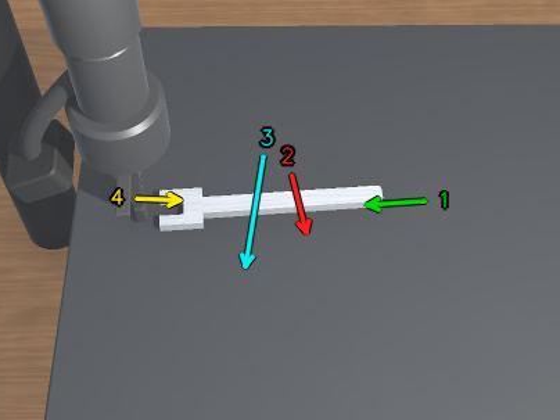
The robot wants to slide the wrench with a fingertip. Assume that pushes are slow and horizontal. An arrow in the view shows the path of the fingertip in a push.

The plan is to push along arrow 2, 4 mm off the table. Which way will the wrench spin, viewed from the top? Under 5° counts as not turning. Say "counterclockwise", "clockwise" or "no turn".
clockwise
